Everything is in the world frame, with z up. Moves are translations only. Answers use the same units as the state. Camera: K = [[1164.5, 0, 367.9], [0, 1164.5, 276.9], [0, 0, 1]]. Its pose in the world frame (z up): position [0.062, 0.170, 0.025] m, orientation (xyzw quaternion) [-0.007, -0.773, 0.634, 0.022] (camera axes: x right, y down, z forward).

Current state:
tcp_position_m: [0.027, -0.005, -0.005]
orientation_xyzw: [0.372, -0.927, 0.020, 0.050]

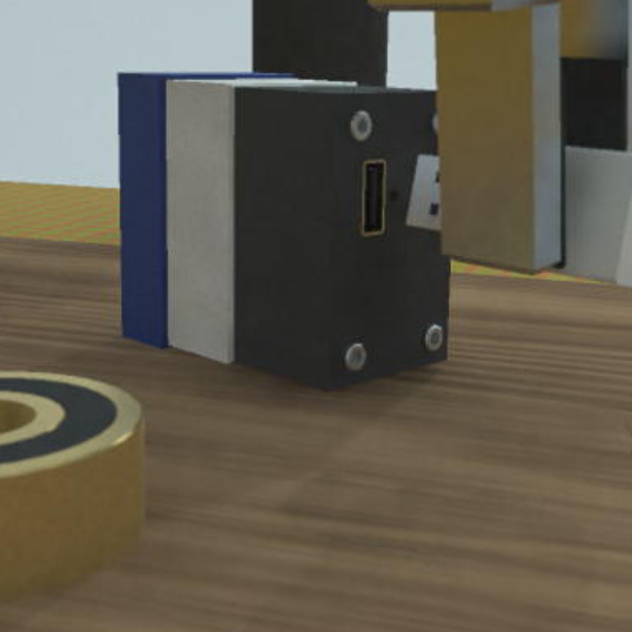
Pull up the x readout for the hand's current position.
0.027
